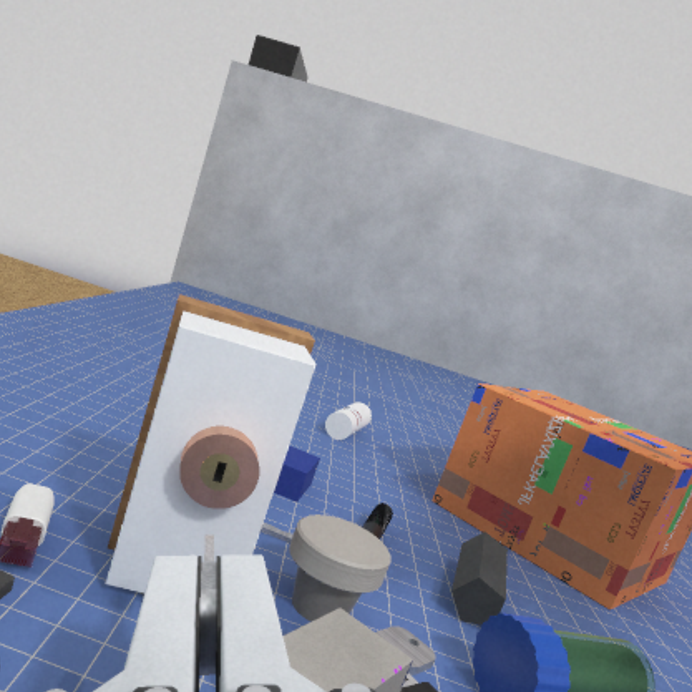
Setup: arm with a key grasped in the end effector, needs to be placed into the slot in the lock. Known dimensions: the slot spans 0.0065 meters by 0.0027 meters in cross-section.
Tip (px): [209, 537]
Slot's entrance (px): [219, 472]
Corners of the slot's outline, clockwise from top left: [218, 461], [227, 463], [221, 482], [212, 480]
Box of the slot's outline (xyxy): [212, 461, 227, 482]
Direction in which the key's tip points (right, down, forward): [-0.06, -0.23, 0.97]
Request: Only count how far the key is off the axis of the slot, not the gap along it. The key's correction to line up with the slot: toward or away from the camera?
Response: Toward
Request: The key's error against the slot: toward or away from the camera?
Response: Away
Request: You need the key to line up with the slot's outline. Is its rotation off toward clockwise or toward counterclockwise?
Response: It's off toward counterclockwise.
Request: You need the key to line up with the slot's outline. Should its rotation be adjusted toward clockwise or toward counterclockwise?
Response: It should be adjusted toward clockwise.
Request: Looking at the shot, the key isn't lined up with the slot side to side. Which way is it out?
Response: Left
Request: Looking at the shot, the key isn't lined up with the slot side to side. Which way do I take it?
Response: Right
